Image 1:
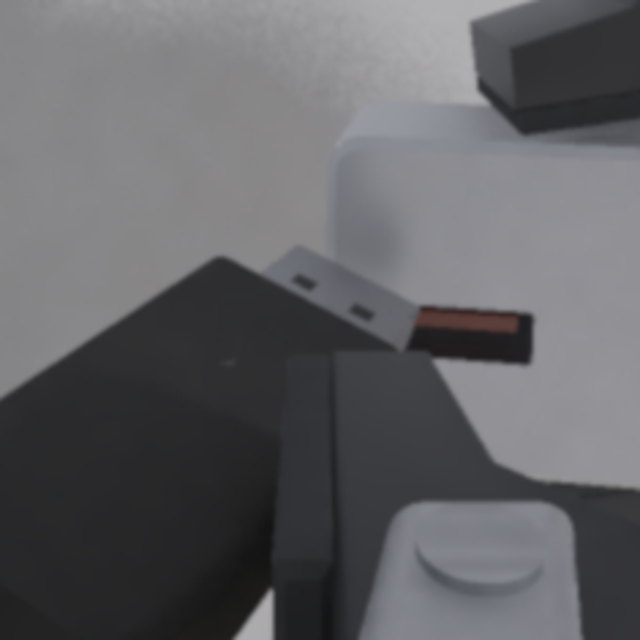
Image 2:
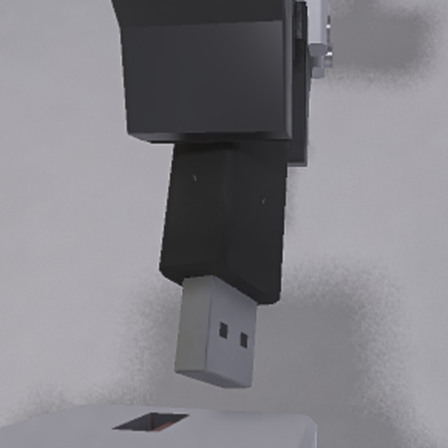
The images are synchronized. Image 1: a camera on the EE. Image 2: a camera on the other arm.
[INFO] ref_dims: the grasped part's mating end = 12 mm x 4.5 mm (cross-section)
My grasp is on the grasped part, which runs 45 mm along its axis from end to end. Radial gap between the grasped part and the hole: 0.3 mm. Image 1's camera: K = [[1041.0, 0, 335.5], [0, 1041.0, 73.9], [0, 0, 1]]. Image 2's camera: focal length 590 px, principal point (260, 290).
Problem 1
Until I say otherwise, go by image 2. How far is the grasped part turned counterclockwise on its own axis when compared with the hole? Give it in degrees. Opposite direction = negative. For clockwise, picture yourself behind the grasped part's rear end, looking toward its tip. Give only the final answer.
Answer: -19
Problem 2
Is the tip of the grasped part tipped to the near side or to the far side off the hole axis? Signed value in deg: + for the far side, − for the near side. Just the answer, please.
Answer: -14
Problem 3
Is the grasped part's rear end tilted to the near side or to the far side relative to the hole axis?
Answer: far side
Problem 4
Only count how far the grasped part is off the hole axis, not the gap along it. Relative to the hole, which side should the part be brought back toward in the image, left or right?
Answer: Left
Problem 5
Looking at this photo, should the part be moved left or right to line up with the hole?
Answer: It should be moved left.
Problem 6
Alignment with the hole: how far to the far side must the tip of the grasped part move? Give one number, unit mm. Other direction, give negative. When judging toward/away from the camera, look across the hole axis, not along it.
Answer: -8
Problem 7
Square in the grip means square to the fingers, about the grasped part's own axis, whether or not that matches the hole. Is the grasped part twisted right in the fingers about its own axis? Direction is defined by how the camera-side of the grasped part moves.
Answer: no
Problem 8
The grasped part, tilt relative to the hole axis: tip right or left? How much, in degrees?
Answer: 3° left
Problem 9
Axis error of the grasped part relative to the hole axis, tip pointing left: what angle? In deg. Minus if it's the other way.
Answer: +3
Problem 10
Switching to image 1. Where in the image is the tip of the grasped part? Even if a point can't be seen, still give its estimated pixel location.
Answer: (350, 295)
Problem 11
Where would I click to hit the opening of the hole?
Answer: (461, 334)
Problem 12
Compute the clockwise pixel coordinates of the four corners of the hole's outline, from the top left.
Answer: (391, 302), (534, 312), (532, 366), (390, 355)
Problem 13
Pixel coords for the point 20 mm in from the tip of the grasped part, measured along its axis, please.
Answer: (240, 400)
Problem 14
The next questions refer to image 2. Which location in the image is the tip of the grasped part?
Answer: (214, 380)
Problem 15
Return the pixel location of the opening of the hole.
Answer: (154, 421)
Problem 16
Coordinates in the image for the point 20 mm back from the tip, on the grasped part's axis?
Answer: (227, 233)
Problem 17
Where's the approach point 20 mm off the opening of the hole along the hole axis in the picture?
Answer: (161, 240)
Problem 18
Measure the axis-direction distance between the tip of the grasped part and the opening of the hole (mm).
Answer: 4
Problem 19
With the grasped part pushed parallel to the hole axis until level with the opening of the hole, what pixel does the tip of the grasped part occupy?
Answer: (213, 411)
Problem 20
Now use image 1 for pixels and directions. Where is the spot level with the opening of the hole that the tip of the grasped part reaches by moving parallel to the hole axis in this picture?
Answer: (356, 278)
